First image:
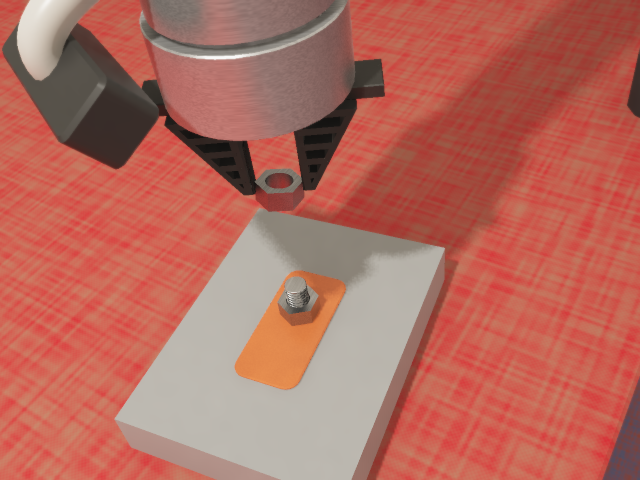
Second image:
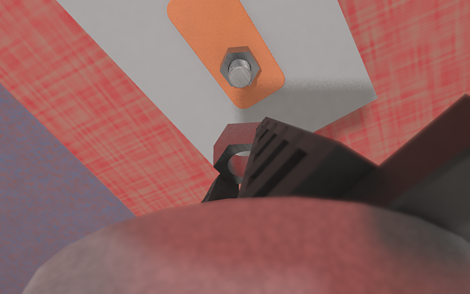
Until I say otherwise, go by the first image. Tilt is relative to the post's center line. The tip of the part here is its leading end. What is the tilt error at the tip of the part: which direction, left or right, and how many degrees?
Left, 7°

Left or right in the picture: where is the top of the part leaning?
Right

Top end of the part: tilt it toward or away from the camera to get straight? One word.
toward

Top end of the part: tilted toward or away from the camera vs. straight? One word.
away

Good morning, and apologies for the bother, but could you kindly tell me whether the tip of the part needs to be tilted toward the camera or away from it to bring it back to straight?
Away
